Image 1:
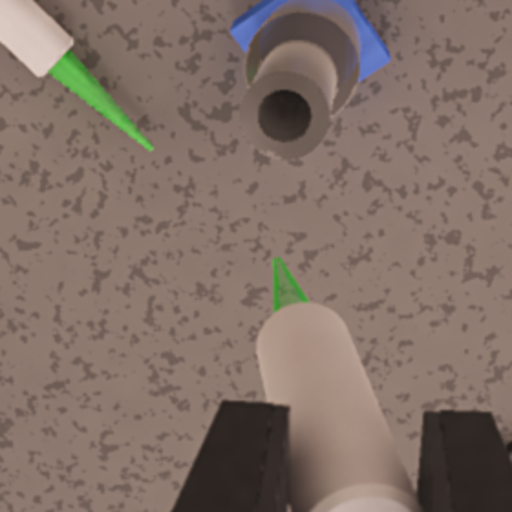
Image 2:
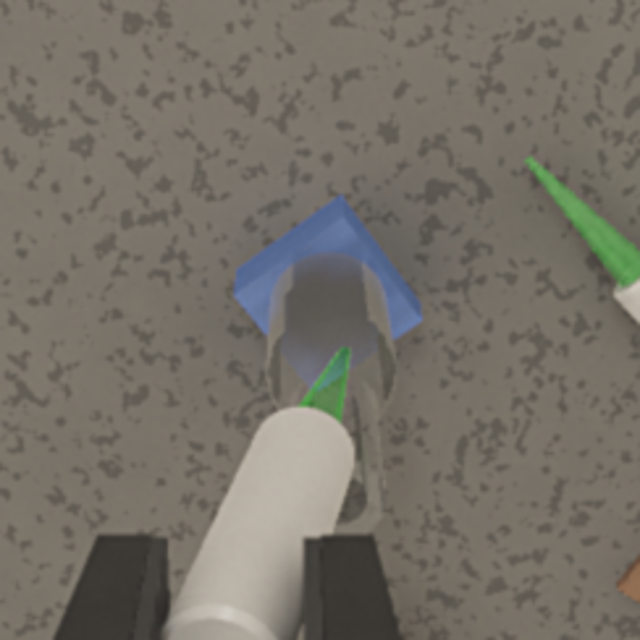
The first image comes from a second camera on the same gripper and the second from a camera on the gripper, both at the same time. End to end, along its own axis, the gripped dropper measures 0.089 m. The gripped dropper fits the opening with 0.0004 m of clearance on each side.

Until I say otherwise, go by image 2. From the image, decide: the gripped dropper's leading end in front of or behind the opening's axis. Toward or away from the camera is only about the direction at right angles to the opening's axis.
in front

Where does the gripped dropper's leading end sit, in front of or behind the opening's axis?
in front

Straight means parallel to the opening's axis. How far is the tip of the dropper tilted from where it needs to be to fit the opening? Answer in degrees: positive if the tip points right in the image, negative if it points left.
+10°

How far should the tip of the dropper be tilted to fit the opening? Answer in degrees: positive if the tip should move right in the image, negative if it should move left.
-10°

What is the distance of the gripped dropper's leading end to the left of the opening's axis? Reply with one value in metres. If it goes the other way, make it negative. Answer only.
-0.0026

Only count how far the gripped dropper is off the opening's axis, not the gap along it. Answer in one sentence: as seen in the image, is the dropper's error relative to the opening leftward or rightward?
Its error is rightward.
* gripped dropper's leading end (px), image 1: x=277, y=261
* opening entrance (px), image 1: x=284, y=116
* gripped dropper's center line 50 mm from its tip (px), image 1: x=314, y=382
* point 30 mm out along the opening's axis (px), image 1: x=269, y=156
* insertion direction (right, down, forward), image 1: [0.01, -0.34, 0.94]
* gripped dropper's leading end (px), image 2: x=344, y=351
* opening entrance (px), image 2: x=339, y=499
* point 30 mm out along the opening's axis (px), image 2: x=344, y=594
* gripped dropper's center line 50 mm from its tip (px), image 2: x=286, y=496
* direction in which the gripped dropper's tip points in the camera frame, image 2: [0.18, -0.43, 0.88]
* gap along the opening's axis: 0.0003 m
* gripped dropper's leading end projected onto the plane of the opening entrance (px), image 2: x=344, y=351
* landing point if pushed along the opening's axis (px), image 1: x=277, y=260

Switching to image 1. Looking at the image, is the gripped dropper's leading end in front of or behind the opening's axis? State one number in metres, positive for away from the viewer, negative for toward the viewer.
+0.0265

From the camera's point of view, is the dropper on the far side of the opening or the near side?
The far side
